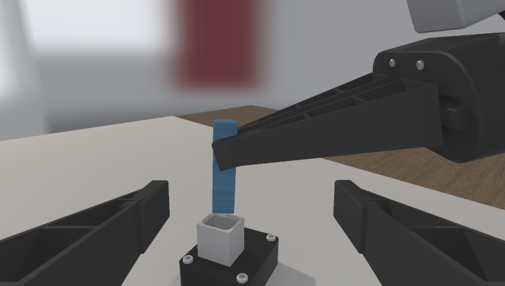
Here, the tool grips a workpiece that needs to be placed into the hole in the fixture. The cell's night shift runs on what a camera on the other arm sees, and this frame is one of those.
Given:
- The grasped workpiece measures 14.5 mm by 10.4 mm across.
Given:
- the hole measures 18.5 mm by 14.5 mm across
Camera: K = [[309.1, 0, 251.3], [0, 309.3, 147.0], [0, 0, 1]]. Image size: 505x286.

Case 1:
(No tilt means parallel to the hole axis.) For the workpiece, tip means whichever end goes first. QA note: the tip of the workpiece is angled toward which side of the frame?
Left
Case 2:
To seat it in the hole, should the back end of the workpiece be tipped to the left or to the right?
left
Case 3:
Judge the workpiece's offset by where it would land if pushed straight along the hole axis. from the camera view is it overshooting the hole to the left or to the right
to the right
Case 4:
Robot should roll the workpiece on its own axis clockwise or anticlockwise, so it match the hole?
clockwise
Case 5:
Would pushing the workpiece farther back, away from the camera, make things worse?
Yes
